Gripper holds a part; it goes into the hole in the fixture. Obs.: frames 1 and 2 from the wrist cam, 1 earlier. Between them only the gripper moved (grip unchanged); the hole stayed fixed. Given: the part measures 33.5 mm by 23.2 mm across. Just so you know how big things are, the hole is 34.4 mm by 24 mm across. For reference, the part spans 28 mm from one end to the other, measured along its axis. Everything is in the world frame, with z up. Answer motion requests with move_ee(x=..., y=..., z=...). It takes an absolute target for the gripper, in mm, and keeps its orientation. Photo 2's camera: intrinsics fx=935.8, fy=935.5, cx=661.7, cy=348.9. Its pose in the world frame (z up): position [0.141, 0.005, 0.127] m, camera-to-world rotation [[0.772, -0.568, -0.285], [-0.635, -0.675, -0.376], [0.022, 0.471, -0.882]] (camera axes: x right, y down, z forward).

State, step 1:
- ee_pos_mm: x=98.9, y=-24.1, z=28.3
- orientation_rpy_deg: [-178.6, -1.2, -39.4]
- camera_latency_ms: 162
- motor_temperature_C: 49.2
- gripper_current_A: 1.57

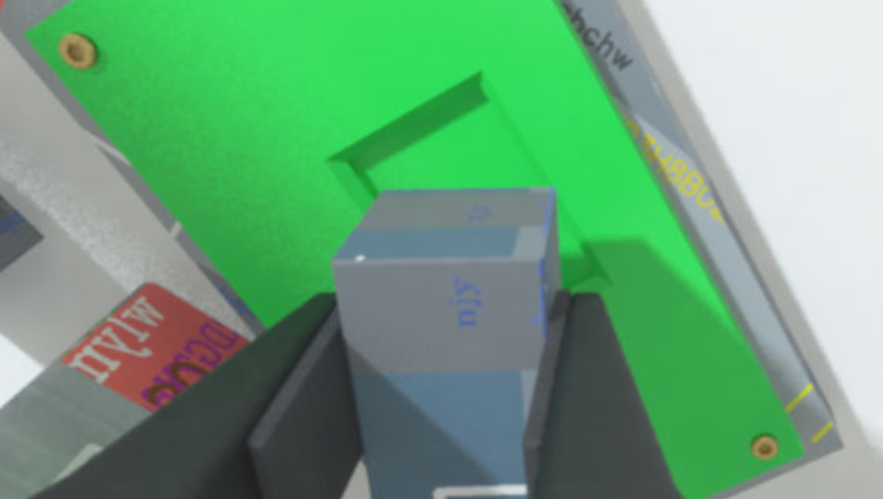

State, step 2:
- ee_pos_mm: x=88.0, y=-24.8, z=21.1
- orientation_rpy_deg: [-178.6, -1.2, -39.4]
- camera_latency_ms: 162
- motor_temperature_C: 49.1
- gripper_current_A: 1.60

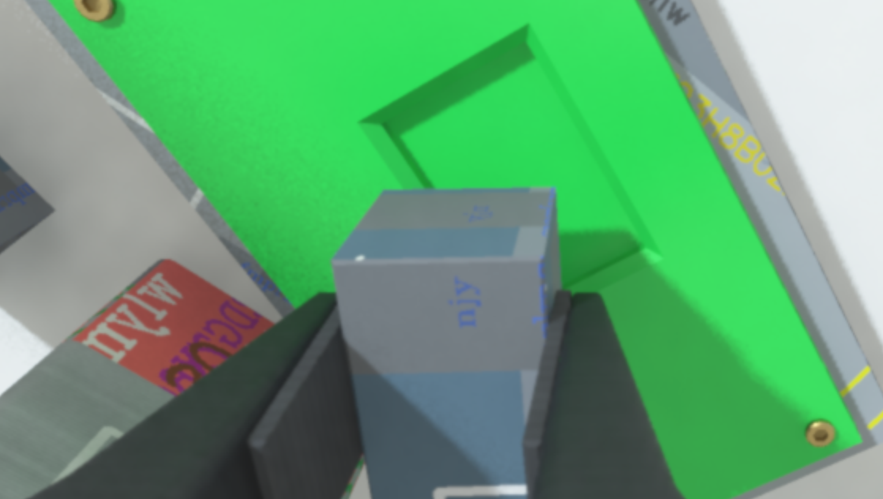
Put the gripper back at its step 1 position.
move_ee(x=98.9, y=-24.1, z=28.3)
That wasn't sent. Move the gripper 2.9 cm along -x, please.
move_ee(x=59.0, y=-24.8, z=21.1)
